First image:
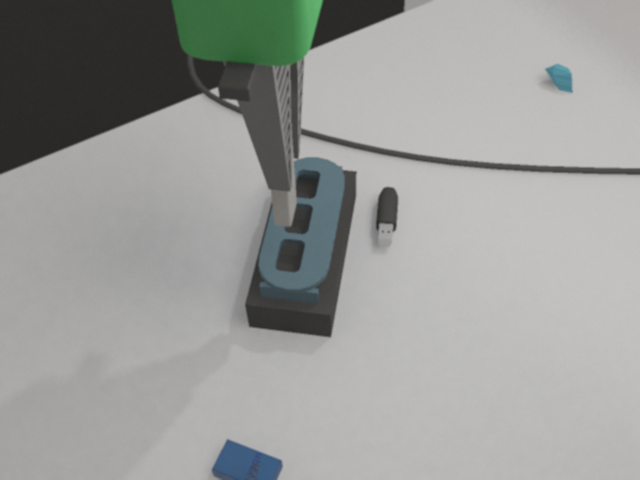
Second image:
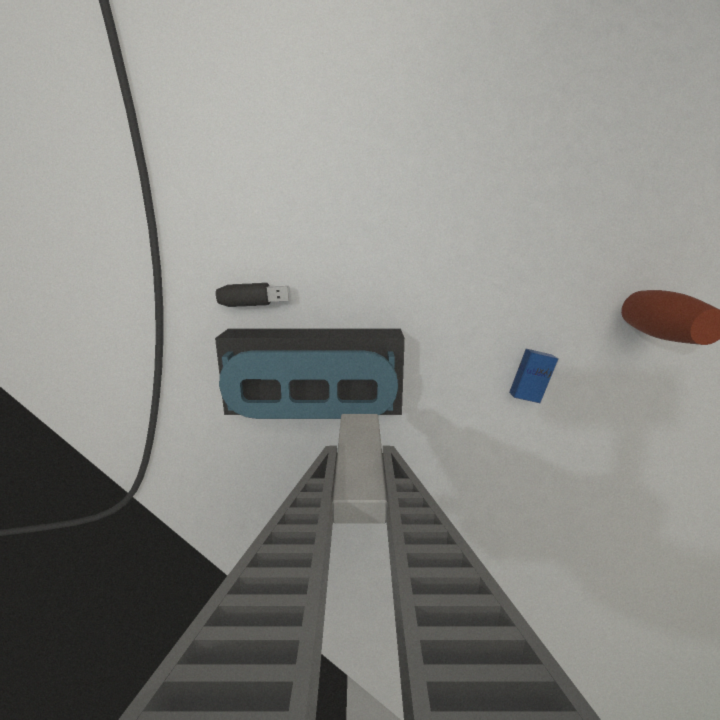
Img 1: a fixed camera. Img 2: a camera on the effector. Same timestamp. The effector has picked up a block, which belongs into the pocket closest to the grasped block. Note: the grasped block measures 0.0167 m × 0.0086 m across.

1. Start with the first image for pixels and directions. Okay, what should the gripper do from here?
It's lined up and straight, so guide it straight in.

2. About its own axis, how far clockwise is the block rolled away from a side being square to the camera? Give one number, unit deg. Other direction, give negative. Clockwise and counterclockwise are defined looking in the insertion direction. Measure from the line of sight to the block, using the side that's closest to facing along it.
15
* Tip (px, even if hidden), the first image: (285, 213)
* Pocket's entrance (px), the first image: (290, 255)
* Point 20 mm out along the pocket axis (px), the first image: (288, 232)
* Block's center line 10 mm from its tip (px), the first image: (284, 201)
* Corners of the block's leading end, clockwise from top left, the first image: (281, 201), (295, 202), (290, 226), (275, 224)
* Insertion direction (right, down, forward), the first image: [0.03, 0.61, 0.79]
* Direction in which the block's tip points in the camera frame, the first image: [0.02, 0.61, 0.79]
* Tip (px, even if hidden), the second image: (359, 422)
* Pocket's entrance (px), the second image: (357, 391)
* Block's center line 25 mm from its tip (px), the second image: (359, 451)
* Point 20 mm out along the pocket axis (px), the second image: (357, 406)
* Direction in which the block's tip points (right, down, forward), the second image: [0.00, -0.31, 0.95]
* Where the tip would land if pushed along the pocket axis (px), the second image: (359, 391)
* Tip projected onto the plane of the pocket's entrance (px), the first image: (289, 257)

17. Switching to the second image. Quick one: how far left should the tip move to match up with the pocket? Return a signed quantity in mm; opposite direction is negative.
1

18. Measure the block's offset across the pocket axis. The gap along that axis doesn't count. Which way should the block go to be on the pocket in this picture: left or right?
left
